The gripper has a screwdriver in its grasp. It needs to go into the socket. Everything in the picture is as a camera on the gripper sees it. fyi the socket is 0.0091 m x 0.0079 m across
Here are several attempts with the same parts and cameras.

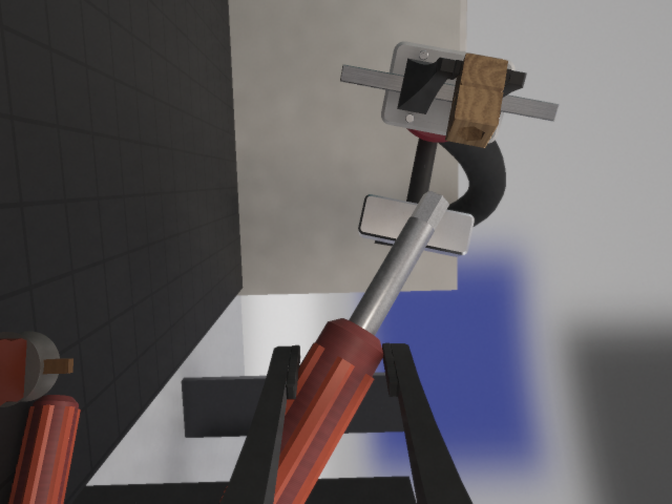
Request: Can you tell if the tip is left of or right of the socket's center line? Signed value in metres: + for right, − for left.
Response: -0.006

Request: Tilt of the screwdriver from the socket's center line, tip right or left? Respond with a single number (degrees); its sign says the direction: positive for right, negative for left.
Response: 18

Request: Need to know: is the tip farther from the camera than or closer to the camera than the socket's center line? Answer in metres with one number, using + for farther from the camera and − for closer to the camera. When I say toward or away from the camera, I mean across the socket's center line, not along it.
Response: 0.003

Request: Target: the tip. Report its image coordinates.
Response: (437, 198)

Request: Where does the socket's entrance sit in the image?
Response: (470, 133)

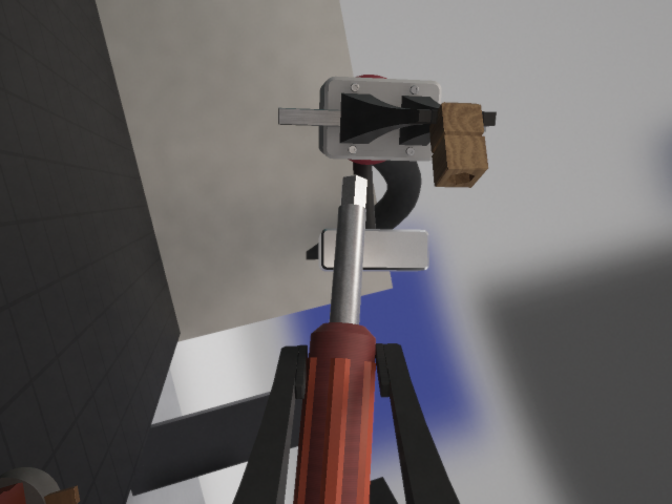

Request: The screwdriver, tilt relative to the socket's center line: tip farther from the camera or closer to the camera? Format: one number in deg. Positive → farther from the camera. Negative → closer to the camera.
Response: 2

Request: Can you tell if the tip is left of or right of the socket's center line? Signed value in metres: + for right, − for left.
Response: -0.033

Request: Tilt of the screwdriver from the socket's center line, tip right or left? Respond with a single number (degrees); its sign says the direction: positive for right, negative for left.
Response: 5

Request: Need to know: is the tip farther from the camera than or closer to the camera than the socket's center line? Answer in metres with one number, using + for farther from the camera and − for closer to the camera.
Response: -0.007

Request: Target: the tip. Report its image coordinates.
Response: (354, 179)

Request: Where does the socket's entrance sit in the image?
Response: (460, 178)

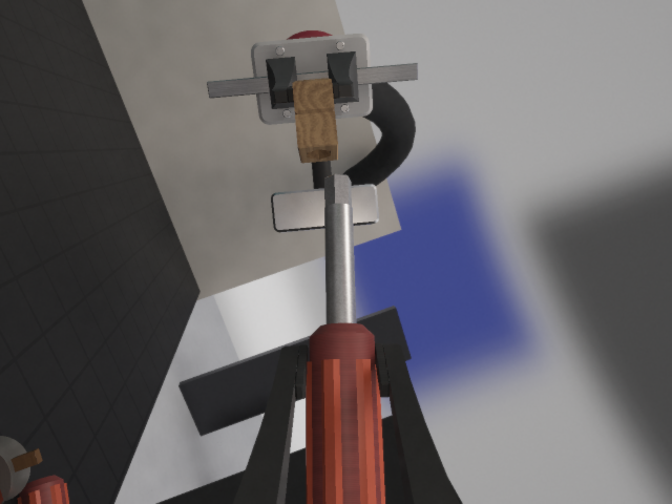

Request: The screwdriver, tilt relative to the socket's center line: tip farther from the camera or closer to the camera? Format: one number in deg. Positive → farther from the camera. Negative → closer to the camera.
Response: 7

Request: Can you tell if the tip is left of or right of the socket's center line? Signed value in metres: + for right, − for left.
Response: 0.005

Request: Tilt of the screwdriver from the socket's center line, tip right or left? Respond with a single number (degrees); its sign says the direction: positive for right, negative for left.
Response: 4

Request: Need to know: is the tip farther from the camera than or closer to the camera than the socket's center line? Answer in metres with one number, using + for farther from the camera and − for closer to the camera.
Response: -0.008

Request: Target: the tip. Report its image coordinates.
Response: (337, 178)

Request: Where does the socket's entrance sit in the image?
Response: (318, 154)
